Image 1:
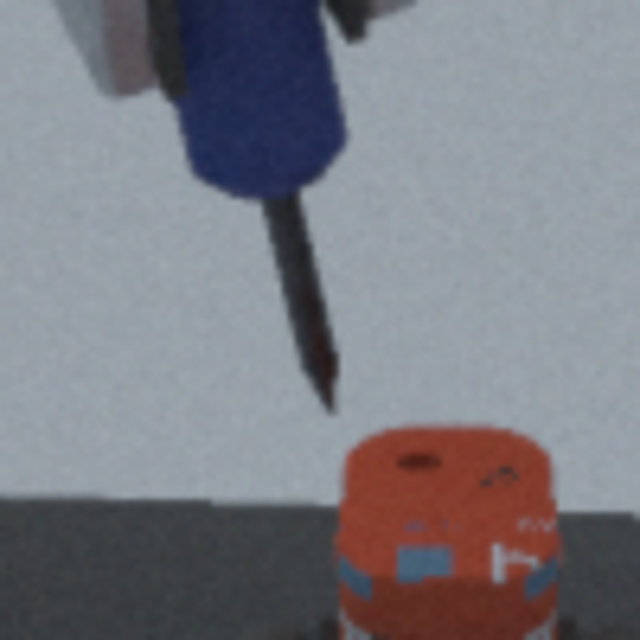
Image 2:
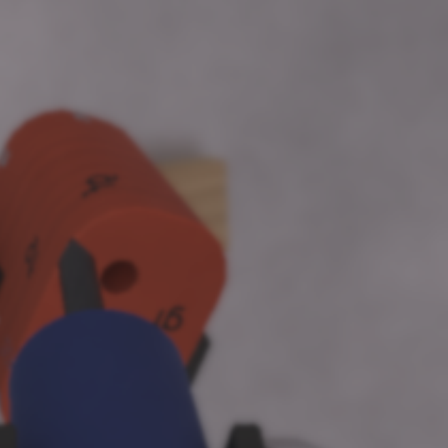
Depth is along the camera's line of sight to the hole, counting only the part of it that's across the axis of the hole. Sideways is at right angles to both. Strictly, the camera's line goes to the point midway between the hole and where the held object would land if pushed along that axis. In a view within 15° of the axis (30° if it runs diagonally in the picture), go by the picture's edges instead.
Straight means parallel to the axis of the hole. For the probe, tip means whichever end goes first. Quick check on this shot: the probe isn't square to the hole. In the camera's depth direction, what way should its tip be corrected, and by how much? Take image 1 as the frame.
Toward the camera, 4°
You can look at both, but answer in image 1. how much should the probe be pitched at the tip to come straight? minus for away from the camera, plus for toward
+4°
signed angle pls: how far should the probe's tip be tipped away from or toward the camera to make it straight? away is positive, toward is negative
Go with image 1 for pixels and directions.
-4°
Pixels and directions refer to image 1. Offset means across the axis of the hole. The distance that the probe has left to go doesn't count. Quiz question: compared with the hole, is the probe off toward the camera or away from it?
Away from it
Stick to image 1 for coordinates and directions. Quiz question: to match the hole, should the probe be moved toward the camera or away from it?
Toward it
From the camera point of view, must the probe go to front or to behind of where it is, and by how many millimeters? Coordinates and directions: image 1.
To front, 3.4 mm
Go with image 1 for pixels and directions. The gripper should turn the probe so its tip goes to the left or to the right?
So the tip goes to the left.
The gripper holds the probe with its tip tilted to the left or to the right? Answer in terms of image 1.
The tip is tilted to the right.
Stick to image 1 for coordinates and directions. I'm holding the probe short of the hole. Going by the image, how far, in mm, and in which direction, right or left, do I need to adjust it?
6.8 mm, right
